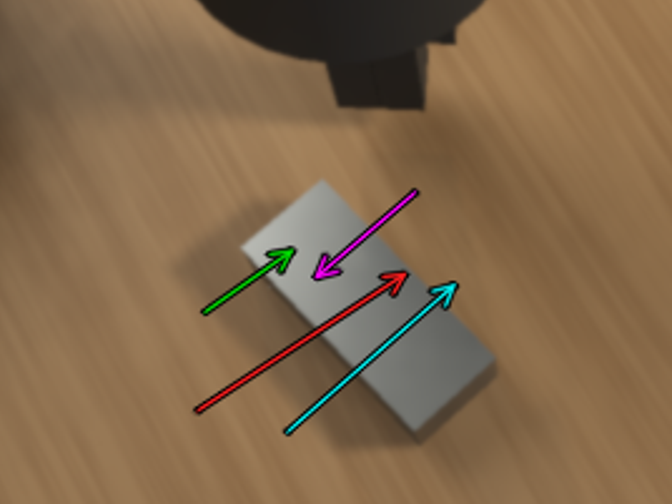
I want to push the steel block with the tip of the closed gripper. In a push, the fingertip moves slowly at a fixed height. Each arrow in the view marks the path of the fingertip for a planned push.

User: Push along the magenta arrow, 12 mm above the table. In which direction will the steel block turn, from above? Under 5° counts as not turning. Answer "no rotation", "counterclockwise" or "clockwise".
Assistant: counterclockwise
